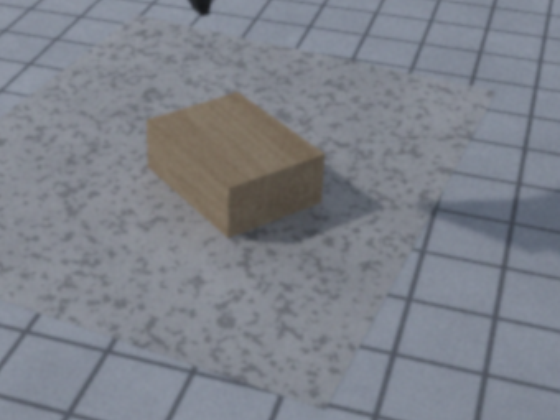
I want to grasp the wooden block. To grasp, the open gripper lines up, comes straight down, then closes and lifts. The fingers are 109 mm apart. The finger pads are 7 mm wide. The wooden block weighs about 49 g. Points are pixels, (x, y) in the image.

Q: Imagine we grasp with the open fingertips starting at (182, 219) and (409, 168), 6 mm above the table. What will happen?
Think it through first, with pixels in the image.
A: Way in: clear.
The fingers overlap it by 19 mm from their tips.
Width at the pads: 52 mm
Once gripped, the pads press on it about 10° from head-on.
Weight: about 49 g
Center of mass: (233, 160), 27 mm horizontally from the middle of where it's gripped
The pads can hold that.
Answer: It's held firmly, and lifts cleanly.
